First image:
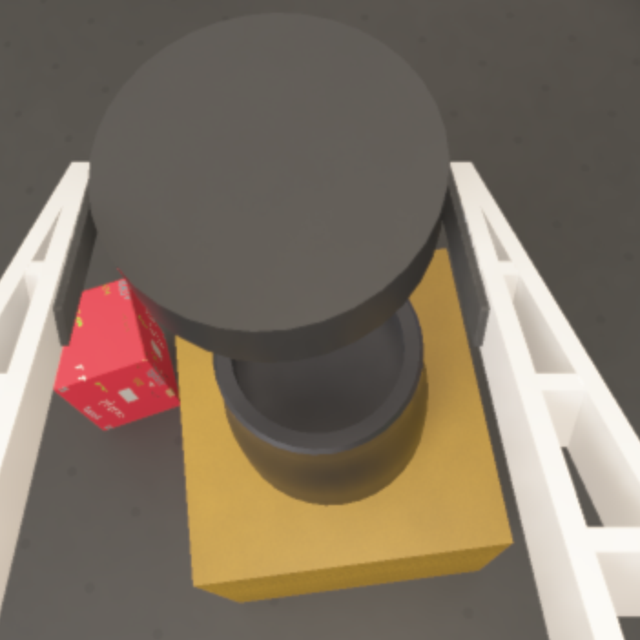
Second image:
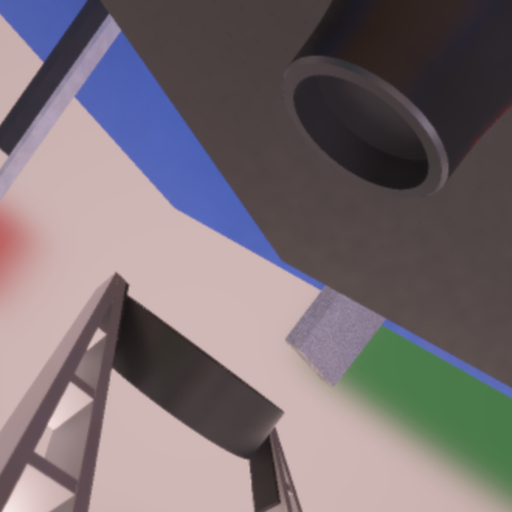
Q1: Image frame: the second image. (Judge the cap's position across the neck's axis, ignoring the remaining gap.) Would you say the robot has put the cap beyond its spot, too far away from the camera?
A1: Yes
